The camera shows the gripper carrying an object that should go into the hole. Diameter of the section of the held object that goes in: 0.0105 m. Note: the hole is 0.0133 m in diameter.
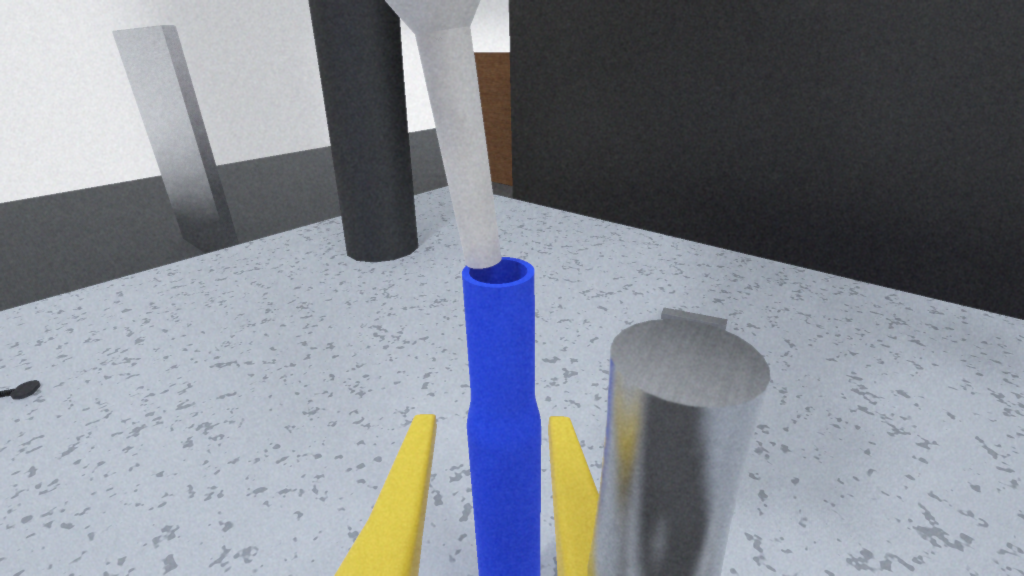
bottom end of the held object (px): [483, 260]
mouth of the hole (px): [498, 271]
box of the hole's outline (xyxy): [469, 259, 527, 284]
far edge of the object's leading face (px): [483, 253]
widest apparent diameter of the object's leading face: 36 px
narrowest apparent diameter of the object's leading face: 15 px
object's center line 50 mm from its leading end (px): [439, 15]
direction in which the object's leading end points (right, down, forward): [0.13, 0.88, 0.46]
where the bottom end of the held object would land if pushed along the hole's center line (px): [483, 266]
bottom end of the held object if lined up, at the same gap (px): [498, 264]
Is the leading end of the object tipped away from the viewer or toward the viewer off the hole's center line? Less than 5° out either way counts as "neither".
neither
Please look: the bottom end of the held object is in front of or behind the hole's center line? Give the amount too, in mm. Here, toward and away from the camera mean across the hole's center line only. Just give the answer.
behind, 3 mm
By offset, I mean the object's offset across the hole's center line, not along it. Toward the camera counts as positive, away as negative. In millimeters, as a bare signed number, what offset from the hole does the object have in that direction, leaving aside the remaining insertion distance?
-3
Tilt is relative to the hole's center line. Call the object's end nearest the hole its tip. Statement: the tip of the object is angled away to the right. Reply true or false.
true
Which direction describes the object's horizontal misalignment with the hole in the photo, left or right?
Left
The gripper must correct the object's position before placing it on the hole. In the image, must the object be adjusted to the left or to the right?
To the right
